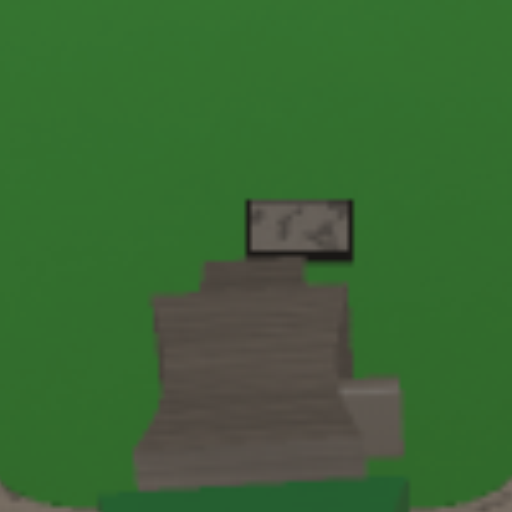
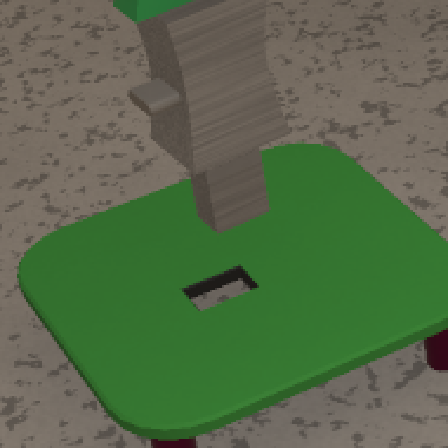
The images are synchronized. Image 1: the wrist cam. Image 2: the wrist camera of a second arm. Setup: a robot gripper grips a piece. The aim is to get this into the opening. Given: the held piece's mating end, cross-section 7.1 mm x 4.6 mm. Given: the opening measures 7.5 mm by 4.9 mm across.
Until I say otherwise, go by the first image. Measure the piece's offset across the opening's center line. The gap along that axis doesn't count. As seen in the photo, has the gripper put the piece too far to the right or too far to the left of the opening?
It has put it too far to the left.
